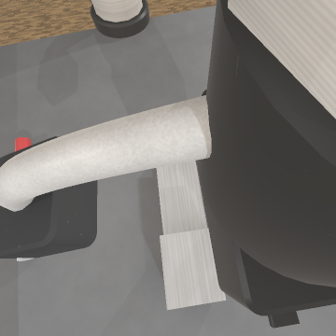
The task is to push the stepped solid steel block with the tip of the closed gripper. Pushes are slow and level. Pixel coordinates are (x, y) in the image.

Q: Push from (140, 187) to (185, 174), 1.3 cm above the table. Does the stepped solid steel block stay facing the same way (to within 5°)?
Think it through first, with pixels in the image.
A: In the image, it goes mostly right.
The center of mass is at (186, 238).
The push's line passes above the center of mass.
Pushing right, above the center of mass, turns it clockwise.
Answer: No
